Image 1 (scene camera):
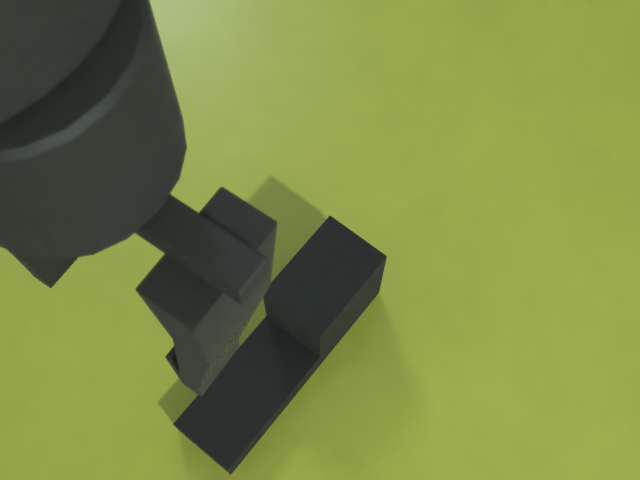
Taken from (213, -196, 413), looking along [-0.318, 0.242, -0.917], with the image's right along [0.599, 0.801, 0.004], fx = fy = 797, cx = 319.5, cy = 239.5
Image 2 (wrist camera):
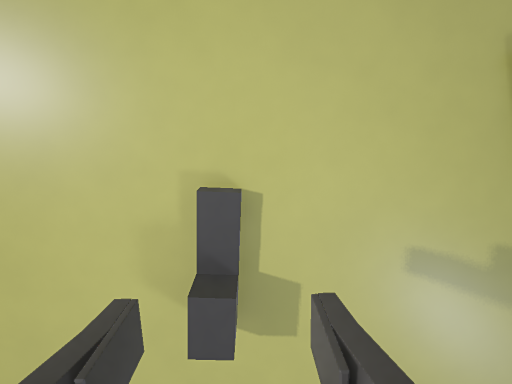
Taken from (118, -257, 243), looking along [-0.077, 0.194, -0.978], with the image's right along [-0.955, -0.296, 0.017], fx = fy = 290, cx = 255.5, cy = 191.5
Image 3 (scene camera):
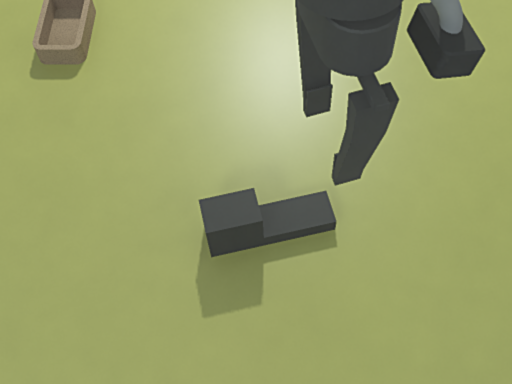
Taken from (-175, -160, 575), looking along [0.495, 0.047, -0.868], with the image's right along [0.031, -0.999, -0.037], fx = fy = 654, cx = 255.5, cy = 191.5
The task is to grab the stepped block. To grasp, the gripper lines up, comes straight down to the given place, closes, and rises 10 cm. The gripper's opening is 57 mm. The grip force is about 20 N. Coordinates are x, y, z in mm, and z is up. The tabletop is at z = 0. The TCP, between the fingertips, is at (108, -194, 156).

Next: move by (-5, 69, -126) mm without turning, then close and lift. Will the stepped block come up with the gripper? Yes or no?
Yes
